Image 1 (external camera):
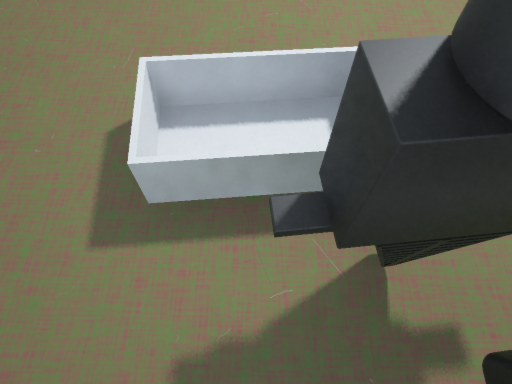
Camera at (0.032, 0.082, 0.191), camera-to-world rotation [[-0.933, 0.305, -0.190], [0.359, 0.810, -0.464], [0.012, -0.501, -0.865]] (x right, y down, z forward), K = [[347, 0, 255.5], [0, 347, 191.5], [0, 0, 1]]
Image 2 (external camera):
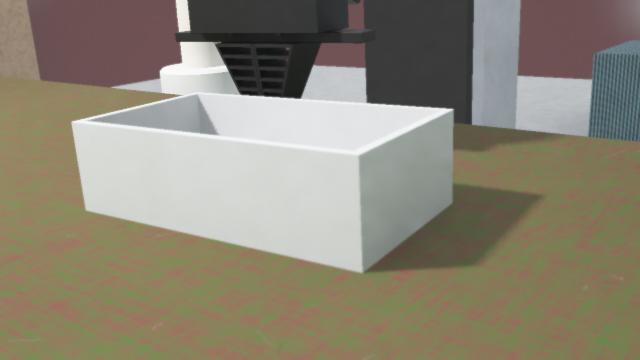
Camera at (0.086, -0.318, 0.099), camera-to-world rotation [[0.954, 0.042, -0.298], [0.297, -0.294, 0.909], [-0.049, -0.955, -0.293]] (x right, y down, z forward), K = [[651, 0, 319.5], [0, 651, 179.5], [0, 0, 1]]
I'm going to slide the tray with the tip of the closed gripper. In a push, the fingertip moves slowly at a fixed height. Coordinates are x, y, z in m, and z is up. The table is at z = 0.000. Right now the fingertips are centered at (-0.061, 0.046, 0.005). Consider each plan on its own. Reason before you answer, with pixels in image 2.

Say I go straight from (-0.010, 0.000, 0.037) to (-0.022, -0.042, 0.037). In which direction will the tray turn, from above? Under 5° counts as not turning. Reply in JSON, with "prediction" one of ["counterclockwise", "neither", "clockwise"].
Center of mass: (261, 174)
Path: (330, 106) to (280, 122)
Looking along the push, its line passes 0.002 m left of the center of mass.
That leaves almost no lever to turn it.
Answer: {"prediction": "neither"}

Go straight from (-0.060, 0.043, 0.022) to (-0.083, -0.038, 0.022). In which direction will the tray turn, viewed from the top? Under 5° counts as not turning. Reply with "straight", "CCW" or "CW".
Center of mass: (261, 174)
Path: (274, 116) to (173, 148)
Looking along the push, its line passes 0.058 m right of the center of mass.
Pushing on the right turns it counterclockwise.
Answer: CCW
